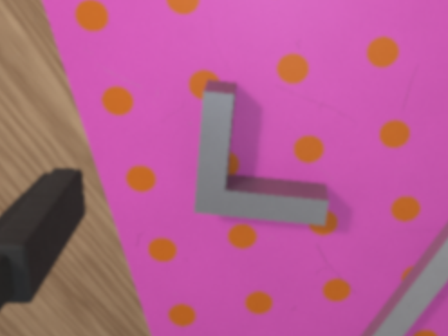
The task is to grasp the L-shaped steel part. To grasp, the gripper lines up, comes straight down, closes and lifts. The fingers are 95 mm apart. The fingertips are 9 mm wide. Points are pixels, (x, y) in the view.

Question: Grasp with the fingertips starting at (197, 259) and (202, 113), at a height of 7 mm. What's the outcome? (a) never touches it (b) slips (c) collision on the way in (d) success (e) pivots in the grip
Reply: c
